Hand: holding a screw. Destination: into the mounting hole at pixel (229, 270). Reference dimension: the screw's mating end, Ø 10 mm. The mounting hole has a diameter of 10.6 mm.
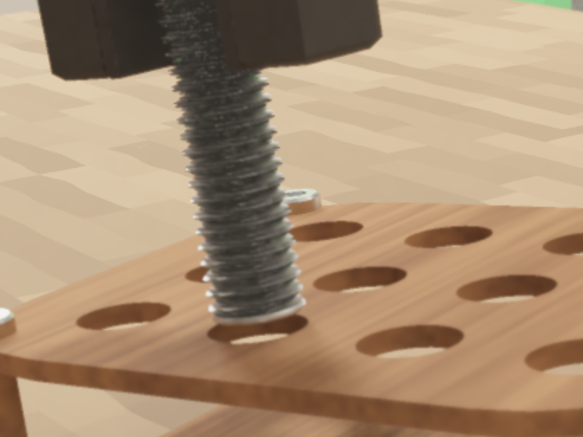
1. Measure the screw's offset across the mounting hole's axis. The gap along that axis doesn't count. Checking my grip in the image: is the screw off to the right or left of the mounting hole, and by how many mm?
Right, 3 mm

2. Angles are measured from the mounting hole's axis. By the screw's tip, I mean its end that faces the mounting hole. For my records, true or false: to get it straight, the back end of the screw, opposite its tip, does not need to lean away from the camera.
True

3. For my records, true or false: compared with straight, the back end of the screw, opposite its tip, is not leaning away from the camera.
False

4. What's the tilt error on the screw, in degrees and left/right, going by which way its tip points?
2° right

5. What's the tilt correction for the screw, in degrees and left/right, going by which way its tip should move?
2° left

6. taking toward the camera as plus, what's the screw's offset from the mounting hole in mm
+25 mm
